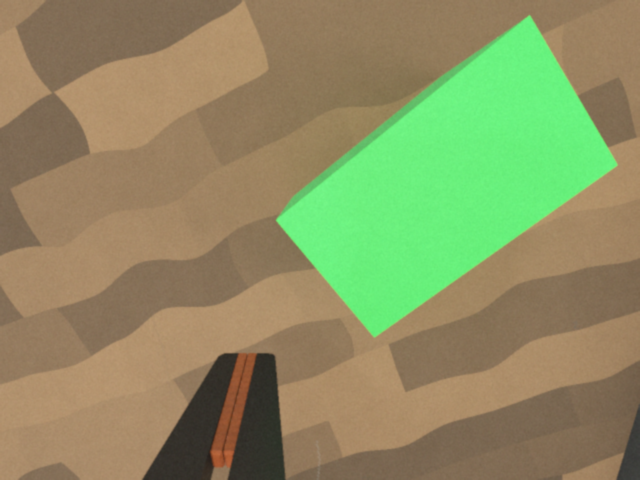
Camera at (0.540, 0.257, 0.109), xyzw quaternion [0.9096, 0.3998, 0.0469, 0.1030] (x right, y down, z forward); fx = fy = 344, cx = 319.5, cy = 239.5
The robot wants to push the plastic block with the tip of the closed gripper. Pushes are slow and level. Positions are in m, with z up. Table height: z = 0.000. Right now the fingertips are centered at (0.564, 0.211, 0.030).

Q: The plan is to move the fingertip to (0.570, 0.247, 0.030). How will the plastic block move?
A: It slides, and turns counterclockwise by about 10° (seen from above).
